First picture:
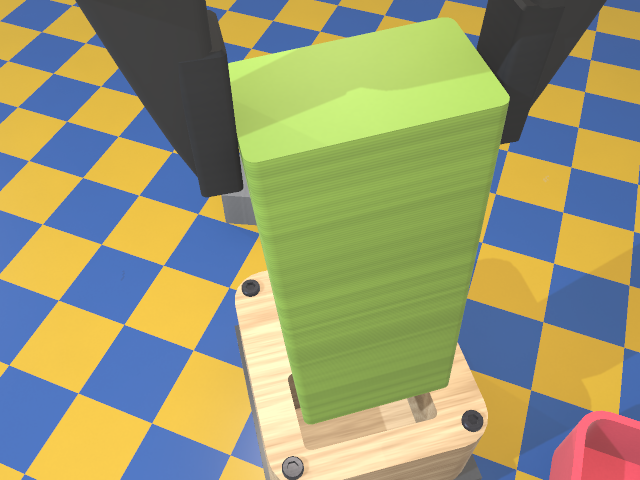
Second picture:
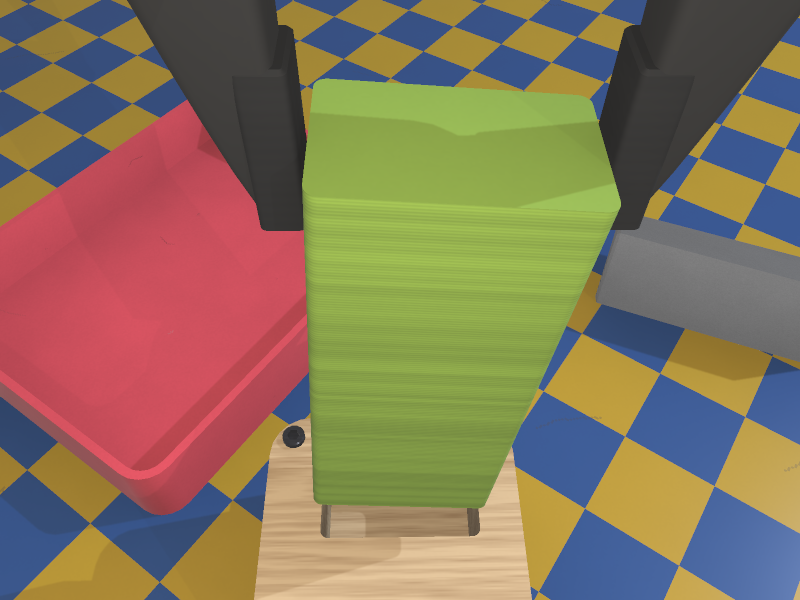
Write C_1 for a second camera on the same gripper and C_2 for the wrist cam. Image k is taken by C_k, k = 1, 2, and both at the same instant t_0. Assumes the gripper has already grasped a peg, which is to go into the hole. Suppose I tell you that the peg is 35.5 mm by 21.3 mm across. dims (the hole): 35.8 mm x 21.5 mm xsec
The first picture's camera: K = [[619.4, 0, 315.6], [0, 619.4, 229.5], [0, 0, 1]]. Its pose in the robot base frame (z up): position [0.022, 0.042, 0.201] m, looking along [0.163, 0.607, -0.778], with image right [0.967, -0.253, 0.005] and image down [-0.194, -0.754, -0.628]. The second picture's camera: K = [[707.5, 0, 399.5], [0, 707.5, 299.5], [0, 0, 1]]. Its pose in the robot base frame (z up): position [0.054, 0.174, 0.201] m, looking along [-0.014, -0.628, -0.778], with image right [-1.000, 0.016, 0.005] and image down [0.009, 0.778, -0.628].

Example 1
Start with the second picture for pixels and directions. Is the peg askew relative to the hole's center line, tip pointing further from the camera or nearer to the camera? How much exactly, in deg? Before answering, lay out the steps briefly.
Tip at (400, 458)
50 mm back along its center line: (426, 318)
If it were straight, that would be at (401, 314)
The difference has a component of 3.6 px nearer to the camera
At about 5.03 px/mm, that's 3.6 / 5.03 = 0.7 mm
Its tail end leans asin(0.7 / 50) = 1° that way, so its tip points further from the camera
So: 1 degree further

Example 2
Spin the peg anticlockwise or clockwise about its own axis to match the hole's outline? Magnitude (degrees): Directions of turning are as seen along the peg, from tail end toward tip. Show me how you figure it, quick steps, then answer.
Across its tip, its midline runs from (316, 455) to (482, 460)
Matched to the hole, that would run from (316, 456) to (482, 459)
So it's rolled about 0°
So: 0 degrees

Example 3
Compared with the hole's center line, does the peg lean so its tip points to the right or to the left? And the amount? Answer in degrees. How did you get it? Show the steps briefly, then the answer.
Tip at (400, 458)
50 mm back along its center line: (426, 318)
If it were straight, that would be at (401, 314)
The difference has a component of 24.4 px to the right
At about 6.34 px/mm, that's 24.4 / 6.34 = 3.8 mm
Its tail end leans asin(3.8 / 50) = 4° that way, so its tip points to the left
So: 4 degrees left
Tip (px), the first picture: (365, 365)
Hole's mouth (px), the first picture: (361, 395)
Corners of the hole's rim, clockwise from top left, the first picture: (286, 374), (410, 345), (439, 417), (305, 451)
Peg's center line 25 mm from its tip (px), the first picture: (364, 312)
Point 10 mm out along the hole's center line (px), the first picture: (363, 378)
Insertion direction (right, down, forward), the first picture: [0.00, 0.63, 0.78]
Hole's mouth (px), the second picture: (399, 491)
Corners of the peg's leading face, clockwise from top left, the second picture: (319, 411), (478, 416), (486, 508), (312, 504)
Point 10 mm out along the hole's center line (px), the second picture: (400, 472)
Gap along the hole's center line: 17.1 mm
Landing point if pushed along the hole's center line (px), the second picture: (399, 491)
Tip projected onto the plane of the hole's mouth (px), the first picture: (361, 395)

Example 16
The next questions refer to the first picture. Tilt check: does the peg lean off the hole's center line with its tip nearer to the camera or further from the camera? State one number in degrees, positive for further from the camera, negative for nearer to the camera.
1

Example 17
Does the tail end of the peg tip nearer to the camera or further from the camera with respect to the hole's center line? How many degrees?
1 degree nearer
